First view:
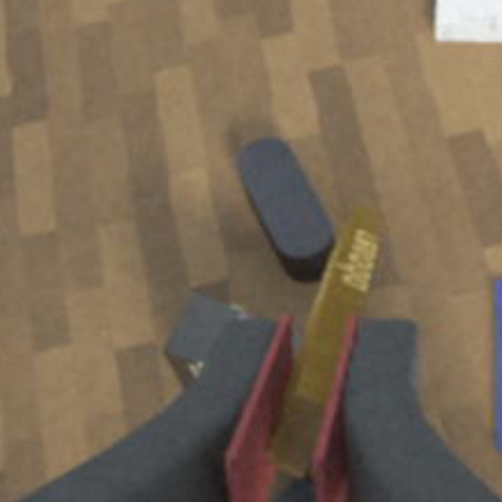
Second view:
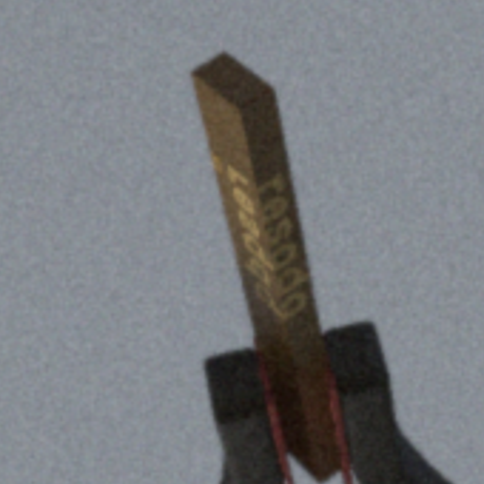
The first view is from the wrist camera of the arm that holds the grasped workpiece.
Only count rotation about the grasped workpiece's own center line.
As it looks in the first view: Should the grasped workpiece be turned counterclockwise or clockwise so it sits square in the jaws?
Counterclockwise

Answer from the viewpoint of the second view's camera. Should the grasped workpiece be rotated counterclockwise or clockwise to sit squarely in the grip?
Clockwise
